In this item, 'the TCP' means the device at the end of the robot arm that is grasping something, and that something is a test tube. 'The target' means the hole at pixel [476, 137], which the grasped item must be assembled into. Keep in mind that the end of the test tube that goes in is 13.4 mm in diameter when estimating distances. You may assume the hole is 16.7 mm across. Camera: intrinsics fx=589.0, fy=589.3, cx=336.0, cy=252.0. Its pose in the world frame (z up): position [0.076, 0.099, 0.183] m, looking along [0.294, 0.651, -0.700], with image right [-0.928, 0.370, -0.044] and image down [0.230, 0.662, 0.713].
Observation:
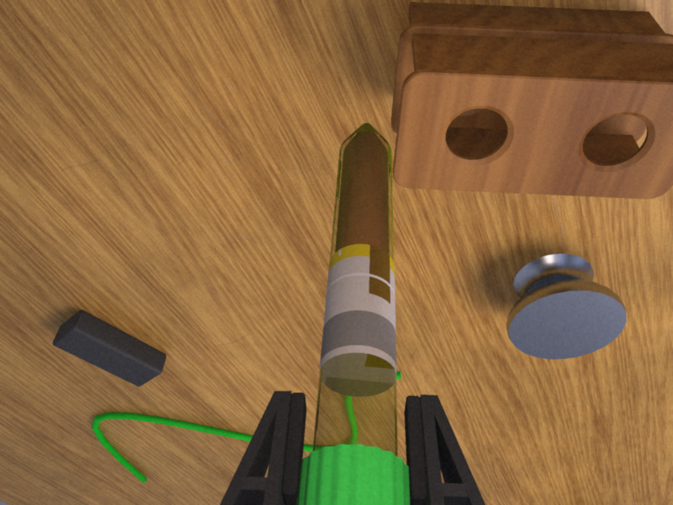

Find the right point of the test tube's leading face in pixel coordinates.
(372, 127)
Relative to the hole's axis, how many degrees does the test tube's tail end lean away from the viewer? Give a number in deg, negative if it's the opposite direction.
-1
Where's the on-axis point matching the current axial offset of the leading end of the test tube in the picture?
(476, 137)
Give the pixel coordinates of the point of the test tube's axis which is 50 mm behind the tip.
(361, 259)
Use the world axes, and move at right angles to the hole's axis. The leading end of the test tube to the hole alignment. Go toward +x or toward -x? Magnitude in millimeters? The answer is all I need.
-x, 27.0 mm
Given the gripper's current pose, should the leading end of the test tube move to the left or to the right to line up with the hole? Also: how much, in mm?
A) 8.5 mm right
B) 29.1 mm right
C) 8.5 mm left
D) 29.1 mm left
B
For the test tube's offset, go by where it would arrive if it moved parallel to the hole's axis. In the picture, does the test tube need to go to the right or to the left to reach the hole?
It needs to go to the right.
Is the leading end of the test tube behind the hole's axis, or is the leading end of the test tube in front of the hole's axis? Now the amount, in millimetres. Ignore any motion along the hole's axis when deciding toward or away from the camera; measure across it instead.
in front, 7.6 mm
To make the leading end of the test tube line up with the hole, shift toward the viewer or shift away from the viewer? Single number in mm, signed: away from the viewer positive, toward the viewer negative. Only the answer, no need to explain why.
7.6
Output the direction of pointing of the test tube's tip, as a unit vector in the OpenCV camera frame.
[0.06, -0.70, 0.71]
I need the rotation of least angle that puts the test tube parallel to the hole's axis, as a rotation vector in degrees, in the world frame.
[-1, 0, 0]
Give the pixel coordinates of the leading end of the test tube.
(366, 128)
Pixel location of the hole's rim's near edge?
(476, 110)
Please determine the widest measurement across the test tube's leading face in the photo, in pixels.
12 px
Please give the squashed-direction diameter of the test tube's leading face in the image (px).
11 px
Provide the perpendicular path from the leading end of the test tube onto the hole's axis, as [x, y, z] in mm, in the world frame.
[-27.0, 13.1, 0.0]
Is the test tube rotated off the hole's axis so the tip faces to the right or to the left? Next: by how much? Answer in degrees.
0°
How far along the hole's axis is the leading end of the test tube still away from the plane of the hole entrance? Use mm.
0.2 mm
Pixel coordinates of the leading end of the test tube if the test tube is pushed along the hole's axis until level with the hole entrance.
(366, 127)
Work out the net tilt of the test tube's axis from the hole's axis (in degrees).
1°
